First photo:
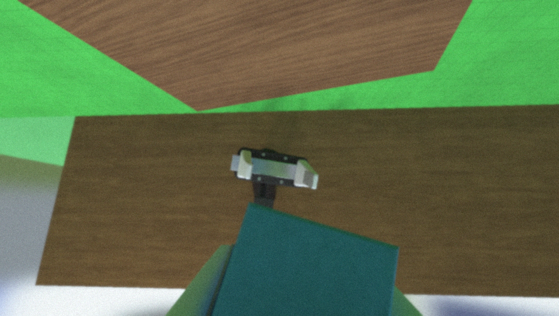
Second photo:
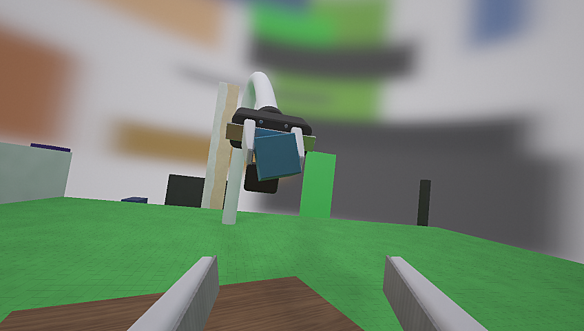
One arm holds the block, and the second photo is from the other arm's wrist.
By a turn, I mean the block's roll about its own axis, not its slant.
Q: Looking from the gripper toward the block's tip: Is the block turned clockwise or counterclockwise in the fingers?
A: clockwise
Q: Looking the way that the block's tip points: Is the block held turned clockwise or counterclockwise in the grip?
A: clockwise
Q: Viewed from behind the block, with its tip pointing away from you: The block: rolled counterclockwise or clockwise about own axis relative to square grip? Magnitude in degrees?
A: clockwise, 16°
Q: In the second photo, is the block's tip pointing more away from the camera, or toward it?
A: toward
